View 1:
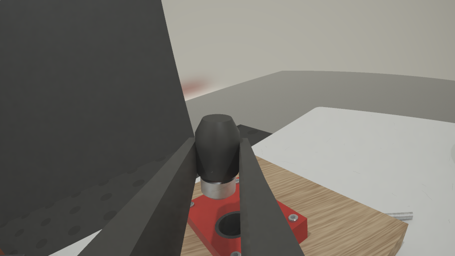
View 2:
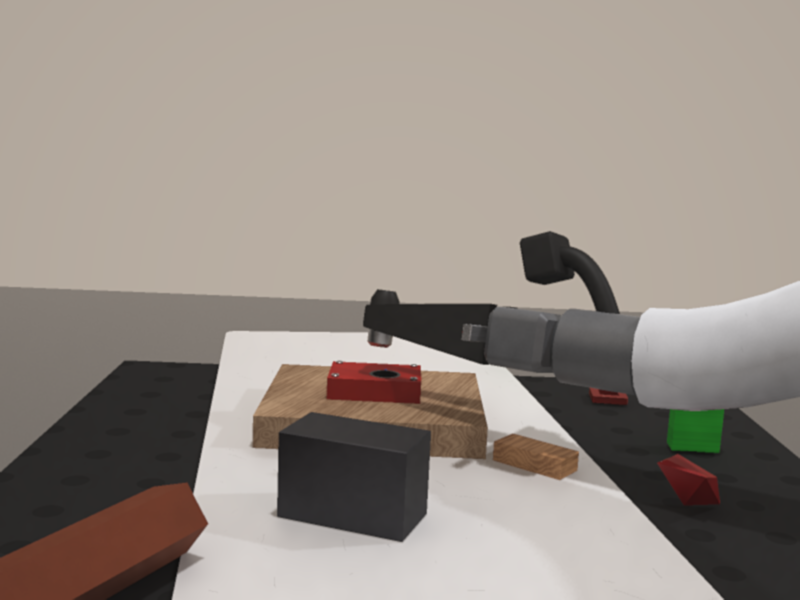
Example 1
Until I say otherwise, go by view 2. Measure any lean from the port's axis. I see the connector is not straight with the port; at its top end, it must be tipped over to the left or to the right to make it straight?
It must be tipped to the left.

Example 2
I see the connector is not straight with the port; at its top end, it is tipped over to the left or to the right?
It is tipped to the right.

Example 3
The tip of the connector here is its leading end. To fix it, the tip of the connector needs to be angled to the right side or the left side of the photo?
It needs to be angled to the right side.

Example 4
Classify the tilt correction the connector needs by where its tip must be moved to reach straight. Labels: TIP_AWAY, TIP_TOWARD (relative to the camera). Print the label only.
TIP_AWAY

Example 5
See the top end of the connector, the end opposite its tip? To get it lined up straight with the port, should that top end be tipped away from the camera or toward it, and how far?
Toward the camera, 11 degrees.

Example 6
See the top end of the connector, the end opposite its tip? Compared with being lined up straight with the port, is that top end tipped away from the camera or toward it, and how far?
Away from the camera, 11 degrees.

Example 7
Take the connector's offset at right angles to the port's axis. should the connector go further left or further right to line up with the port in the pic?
further right

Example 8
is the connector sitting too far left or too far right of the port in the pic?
too far left

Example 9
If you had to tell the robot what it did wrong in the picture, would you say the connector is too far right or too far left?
I'd say it's too far left.

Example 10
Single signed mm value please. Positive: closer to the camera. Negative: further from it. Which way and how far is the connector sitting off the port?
2.1
